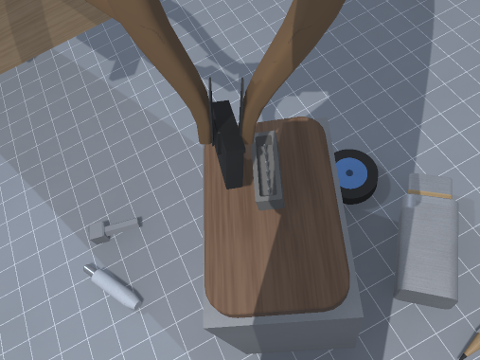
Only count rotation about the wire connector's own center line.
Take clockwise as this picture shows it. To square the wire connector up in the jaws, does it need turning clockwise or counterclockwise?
clockwise
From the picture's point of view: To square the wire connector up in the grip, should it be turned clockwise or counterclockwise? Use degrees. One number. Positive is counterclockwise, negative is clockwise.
-11.6
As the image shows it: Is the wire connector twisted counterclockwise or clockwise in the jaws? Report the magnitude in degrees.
11.6° counterclockwise
